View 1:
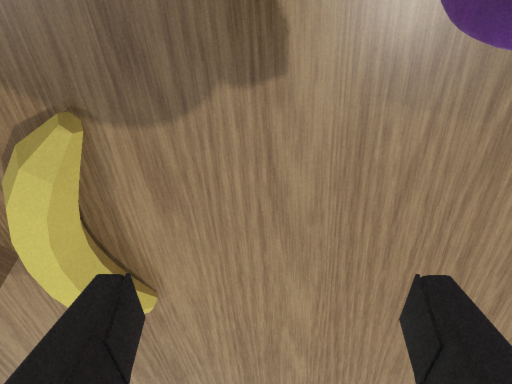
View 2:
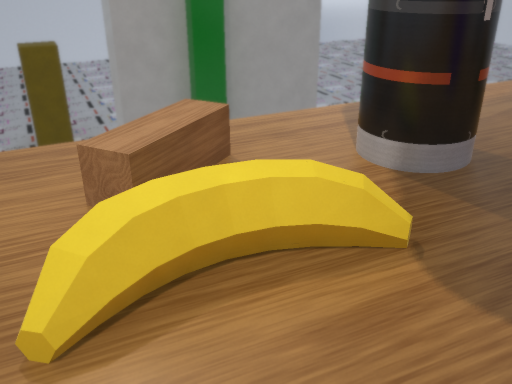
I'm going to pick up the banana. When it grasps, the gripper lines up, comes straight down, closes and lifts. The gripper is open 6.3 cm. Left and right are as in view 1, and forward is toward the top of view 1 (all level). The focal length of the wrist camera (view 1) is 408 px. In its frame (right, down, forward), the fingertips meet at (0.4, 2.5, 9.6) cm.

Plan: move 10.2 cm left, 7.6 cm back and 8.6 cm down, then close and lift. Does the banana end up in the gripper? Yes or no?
Yes
